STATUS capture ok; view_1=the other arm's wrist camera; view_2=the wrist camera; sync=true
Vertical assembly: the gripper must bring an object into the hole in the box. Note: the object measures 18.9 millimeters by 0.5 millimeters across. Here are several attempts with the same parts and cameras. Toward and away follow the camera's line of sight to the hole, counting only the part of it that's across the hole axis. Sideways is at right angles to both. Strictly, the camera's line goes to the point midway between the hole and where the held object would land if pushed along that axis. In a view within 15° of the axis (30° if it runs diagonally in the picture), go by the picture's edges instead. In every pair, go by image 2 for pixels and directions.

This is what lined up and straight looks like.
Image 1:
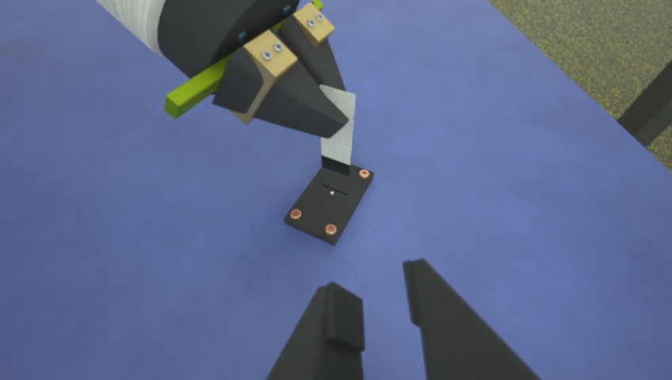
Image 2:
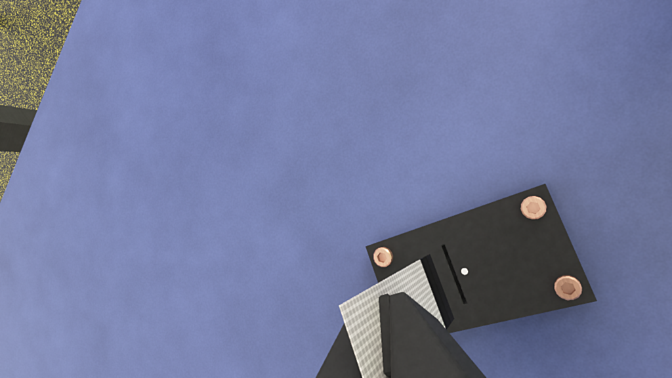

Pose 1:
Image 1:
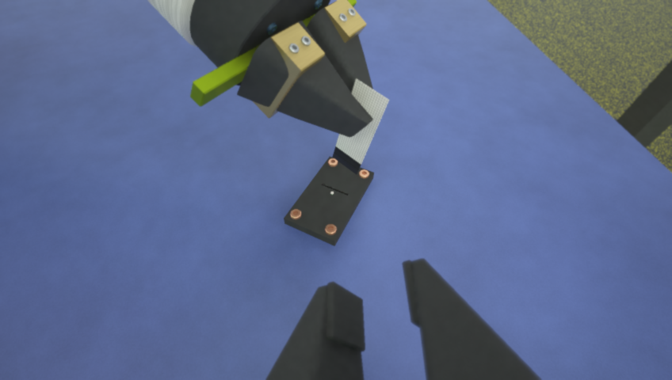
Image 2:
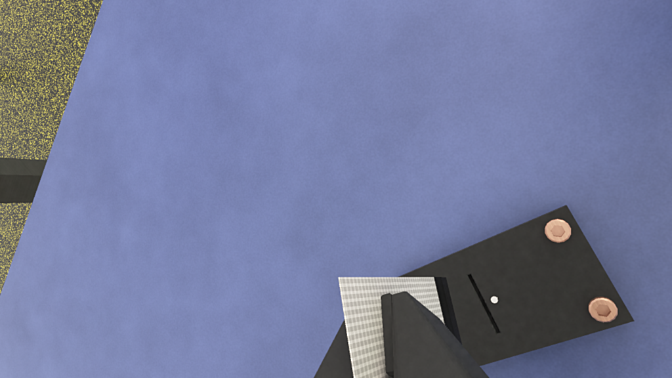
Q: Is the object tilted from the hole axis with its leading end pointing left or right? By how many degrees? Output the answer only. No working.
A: 5.4° right
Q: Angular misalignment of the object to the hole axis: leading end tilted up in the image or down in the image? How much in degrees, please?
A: 10.5° down
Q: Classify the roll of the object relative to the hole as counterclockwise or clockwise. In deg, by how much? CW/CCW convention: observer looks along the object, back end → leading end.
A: 10.2° clockwise
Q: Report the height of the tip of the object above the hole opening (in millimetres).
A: 21.6

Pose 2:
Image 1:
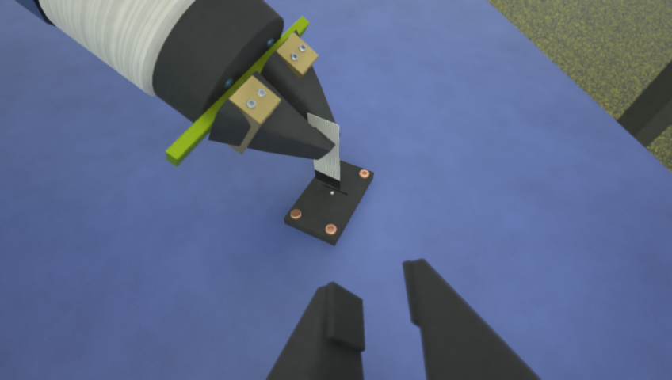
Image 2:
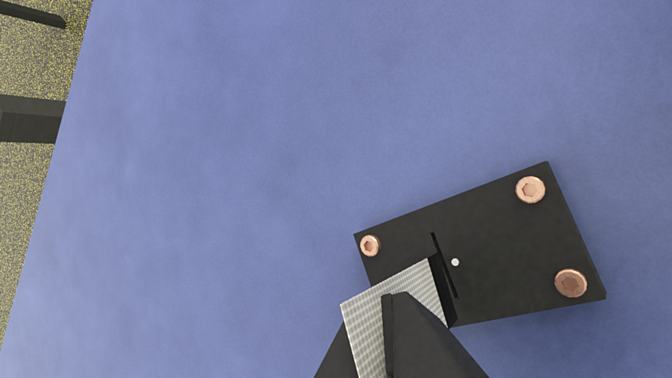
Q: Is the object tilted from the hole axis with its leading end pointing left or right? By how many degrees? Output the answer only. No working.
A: 5.3° left
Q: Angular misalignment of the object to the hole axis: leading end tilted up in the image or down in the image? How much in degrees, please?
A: 2.4° down
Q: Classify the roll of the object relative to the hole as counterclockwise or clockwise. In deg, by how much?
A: 4.1° clockwise
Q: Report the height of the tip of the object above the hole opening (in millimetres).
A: 2.4

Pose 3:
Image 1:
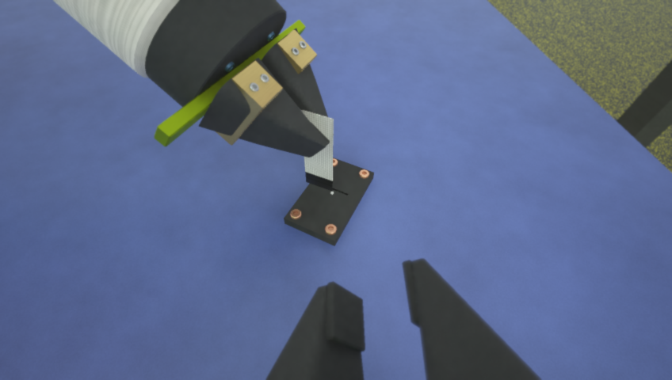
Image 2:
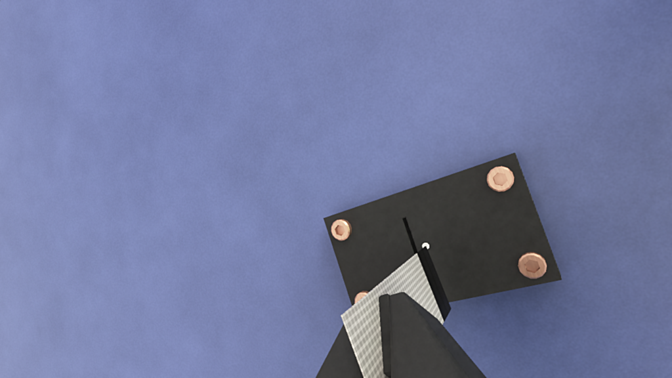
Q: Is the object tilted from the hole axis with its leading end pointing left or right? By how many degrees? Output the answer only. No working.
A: 0.0°
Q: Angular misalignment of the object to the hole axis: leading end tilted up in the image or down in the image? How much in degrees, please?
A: 0.0°
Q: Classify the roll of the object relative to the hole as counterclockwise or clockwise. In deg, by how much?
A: 2.8° counterclockwise
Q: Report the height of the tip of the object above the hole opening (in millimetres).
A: 3.4

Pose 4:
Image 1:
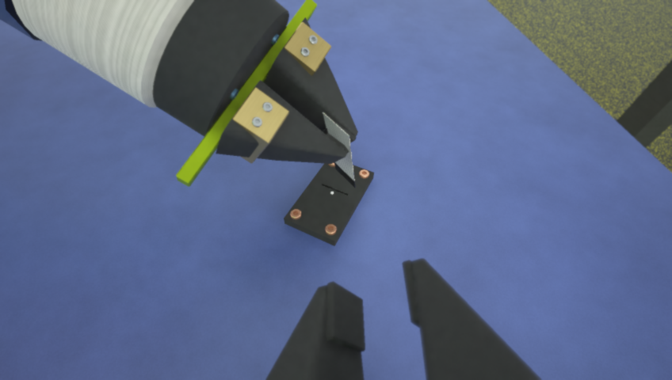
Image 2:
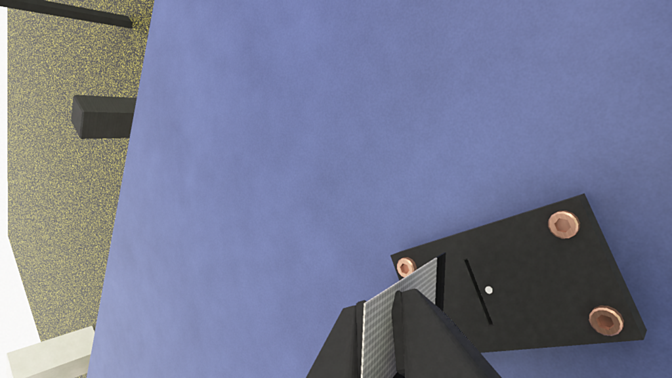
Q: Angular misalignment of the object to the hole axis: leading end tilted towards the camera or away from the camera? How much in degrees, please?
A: 16.2° away
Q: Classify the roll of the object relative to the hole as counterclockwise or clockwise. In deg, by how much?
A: 23.7° clockwise
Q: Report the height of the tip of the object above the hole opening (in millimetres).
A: 10.4

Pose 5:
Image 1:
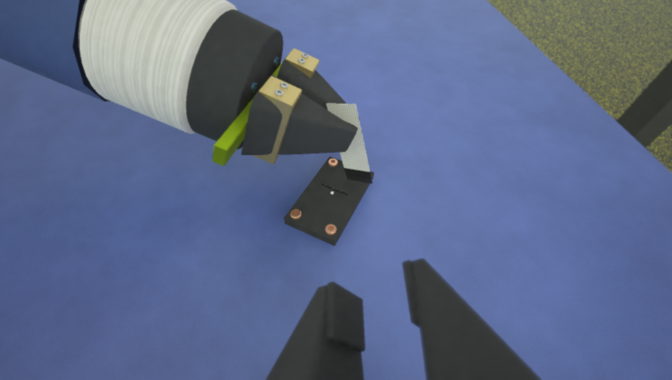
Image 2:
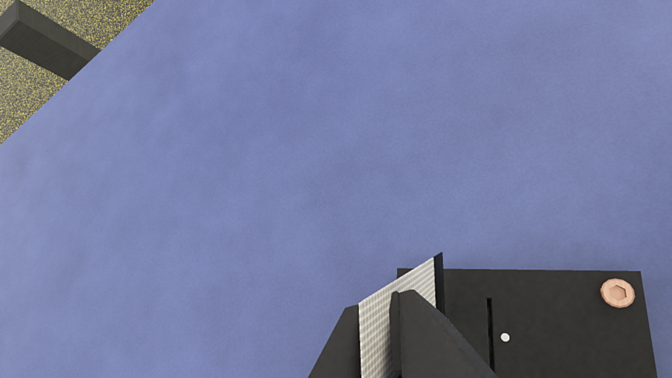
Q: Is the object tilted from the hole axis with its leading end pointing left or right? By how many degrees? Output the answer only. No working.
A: 2.4° right
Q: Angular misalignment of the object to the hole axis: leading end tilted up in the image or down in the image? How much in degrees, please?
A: 17.0° up
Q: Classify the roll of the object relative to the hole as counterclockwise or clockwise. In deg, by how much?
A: 2.2° clockwise
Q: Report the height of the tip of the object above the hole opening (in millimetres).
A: 2.9
